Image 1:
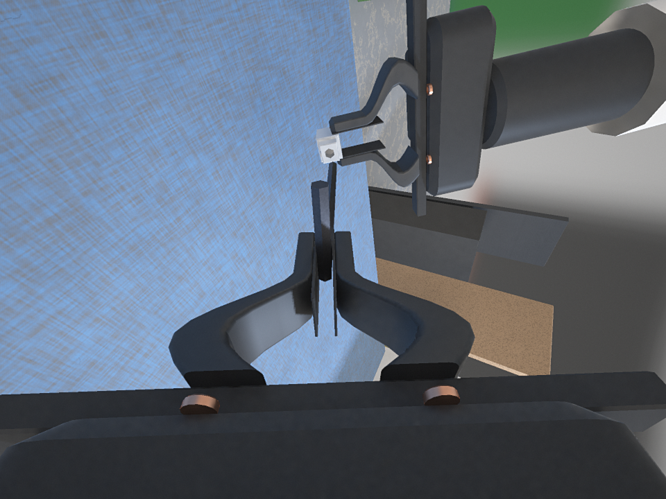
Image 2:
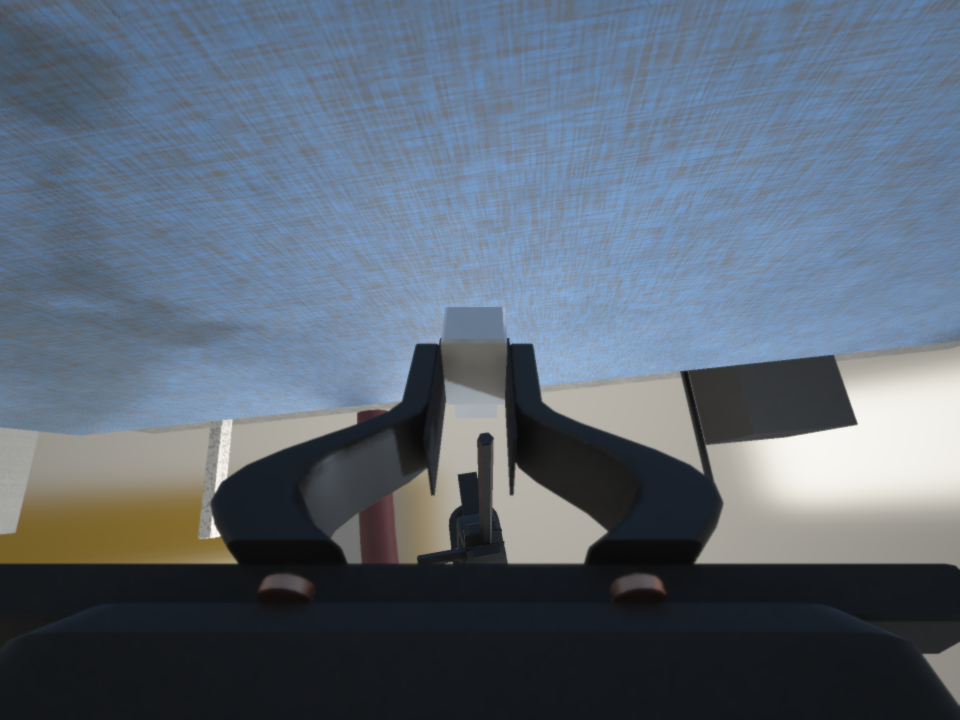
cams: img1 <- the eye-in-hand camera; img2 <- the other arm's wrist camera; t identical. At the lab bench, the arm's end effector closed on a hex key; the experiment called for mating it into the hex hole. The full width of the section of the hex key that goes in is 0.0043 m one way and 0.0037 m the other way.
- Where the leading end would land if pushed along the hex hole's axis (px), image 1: (332, 156)
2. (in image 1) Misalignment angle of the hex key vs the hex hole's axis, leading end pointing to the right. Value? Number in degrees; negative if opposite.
3
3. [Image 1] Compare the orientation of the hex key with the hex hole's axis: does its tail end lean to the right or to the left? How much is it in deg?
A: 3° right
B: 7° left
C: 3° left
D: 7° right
C
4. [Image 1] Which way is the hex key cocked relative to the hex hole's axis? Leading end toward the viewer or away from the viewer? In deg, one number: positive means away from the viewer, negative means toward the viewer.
0
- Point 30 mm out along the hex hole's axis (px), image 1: (330, 178)
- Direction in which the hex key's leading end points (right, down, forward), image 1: [0.02, -0.62, 0.78]
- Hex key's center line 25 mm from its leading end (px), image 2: (485, 487)
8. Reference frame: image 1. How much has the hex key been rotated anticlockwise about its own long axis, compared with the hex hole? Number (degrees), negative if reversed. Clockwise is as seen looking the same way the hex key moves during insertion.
-10
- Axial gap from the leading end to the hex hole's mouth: 11.2 mm
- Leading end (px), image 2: (485, 438)
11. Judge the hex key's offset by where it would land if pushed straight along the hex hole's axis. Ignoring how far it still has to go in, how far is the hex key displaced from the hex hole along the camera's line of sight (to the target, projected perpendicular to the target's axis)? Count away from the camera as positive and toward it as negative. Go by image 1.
+1.8 mm
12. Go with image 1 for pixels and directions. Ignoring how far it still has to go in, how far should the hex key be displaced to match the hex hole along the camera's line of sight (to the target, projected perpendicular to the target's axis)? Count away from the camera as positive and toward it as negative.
-1.8 mm
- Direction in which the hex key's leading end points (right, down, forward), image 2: [0.00, -0.71, -0.70]
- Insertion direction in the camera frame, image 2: [0.00, -0.74, -0.67]
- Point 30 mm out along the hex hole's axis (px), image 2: (478, 475)
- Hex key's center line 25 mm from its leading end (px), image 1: (331, 190)
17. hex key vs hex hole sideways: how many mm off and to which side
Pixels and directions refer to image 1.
1.5 mm, right
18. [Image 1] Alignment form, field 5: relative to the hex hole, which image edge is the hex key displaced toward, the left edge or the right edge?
Right edge
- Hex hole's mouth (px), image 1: (329, 153)
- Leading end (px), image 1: (333, 165)
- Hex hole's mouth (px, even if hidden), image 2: (476, 404)
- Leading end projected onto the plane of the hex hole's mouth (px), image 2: (485, 408)
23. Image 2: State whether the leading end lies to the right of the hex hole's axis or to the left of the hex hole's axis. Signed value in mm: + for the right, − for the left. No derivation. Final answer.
2.0
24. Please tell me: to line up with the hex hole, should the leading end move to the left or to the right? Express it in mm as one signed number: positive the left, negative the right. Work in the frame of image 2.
2.0
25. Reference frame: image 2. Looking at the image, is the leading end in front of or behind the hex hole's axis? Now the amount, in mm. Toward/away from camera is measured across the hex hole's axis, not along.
1.2 mm in front
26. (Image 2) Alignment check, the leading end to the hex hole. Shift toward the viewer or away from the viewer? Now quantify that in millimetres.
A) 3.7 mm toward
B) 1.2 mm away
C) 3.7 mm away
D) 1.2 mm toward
B
